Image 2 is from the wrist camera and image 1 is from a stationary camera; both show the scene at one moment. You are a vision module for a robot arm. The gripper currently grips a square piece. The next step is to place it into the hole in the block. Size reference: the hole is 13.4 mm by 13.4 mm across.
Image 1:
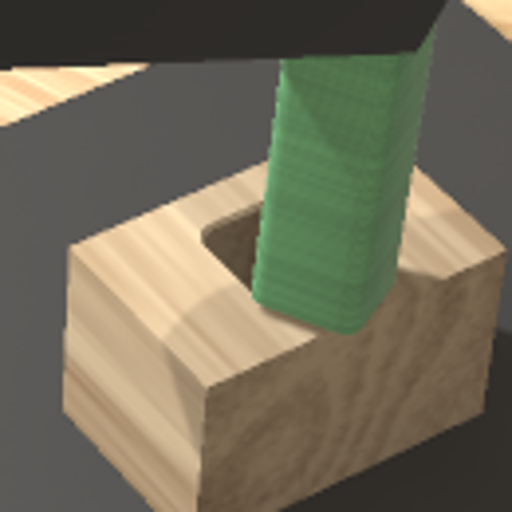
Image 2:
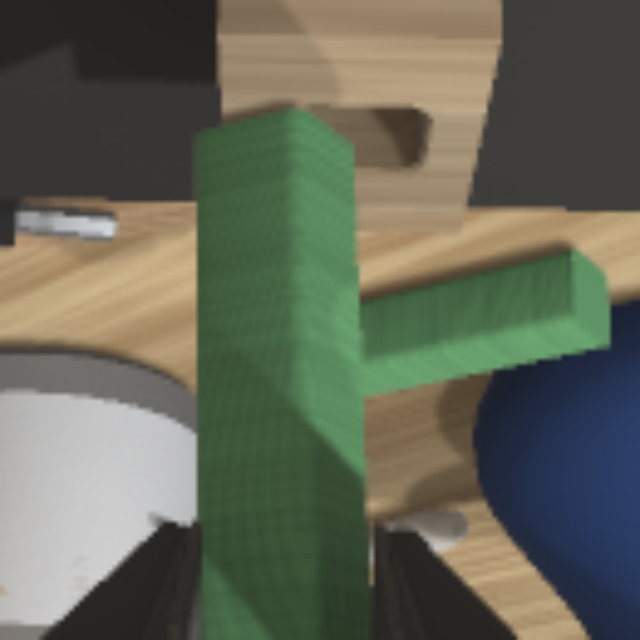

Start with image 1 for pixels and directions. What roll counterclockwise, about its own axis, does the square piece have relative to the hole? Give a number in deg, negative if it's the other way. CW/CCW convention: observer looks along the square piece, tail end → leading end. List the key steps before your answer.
Across its leading end, its midline runs from [269, 267] to [377, 307]
Matched to the hole, that would run from [287, 255] to [359, 320]
So it's rolled about 29° counterclockwise
Answer: 29
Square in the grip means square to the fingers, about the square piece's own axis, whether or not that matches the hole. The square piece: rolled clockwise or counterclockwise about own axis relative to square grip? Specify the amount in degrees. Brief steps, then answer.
Across its leading end, its midline runs from [269, 267] to [377, 307]
Square in the fingers, that would run from [287, 255] to [359, 320]
So it's rolled about 29° counterclockwise
Answer: Counterclockwise, 29°
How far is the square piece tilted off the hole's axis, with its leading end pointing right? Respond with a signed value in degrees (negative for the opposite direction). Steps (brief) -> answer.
Leading end at [323, 287]
20 mm back along its center line: [345, 137]
If it were straight, that would be at [338, 147]
The difference has a component of 5.8 px right
At about 9.72 px/mm, that's 5.8 / 9.72 = 0.6 mm
Its tail end leans asin(0.6 / 20) = 2° that way, so its leading end points left
Answer: -2
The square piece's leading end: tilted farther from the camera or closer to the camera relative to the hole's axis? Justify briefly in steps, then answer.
Leading end at [323, 287]
20 mm back along its center line: [345, 137]
If it were straight, that would be at [338, 147]
The difference has a component of 10.8 px farther from the camera
At about 6.32 px/mm, that's 10.8 / 6.32 = 1.7 mm
Its tail end leans asin(1.7 / 20) = 5° that way, so its leading end points closer to the camera
Answer: Closer
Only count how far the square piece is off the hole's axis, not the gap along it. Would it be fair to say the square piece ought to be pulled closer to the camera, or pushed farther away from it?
pushed
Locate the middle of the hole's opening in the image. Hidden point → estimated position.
[282, 247]
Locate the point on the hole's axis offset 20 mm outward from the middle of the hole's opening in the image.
[295, 107]
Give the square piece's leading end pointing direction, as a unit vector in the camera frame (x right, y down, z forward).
[-0.04, 0.79, 0.61]
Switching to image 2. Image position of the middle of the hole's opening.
[356, 141]
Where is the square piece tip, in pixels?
[275, 143]
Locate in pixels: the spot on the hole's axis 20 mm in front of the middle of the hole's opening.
[355, 326]
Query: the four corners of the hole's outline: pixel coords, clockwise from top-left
[289, 106], [429, 109], [418, 173], [288, 171]
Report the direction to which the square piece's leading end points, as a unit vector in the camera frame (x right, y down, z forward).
[-0.02, -0.94, 0.33]
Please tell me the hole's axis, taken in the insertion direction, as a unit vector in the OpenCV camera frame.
[0.02, -0.92, 0.40]
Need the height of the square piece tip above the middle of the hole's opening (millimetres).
0.7 mm
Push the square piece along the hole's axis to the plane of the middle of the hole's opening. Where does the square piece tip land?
[275, 136]
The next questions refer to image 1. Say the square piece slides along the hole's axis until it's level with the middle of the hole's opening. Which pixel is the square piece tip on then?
[322, 292]
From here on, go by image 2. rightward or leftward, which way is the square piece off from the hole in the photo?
leftward
